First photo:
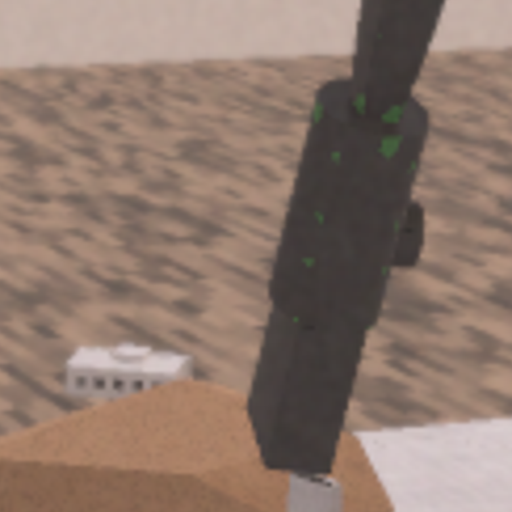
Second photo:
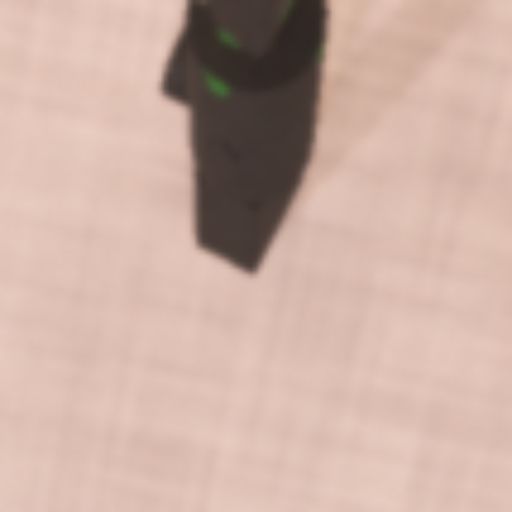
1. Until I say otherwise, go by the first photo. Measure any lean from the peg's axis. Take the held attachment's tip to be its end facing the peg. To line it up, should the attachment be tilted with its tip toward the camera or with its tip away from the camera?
Tilt it 16° with its tip toward the camera.

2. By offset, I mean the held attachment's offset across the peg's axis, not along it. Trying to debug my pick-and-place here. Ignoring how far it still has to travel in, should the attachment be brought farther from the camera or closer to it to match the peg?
Closer

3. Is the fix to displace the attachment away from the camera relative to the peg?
No

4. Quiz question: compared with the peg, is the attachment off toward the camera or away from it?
Away from it

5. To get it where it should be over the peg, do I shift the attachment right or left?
right

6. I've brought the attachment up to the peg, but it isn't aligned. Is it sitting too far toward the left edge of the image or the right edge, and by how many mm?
The left edge, 3 mm

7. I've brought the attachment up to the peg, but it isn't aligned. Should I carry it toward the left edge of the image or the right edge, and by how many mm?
The right edge, 3 mm

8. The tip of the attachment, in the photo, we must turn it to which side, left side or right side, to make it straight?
right

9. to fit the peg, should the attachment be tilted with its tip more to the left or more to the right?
right

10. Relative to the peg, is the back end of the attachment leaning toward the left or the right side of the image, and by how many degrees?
Toward the right side, 11 degrees

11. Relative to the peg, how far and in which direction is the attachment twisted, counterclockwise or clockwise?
It's twisted 32° clockwise.

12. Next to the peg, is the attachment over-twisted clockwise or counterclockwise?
clockwise
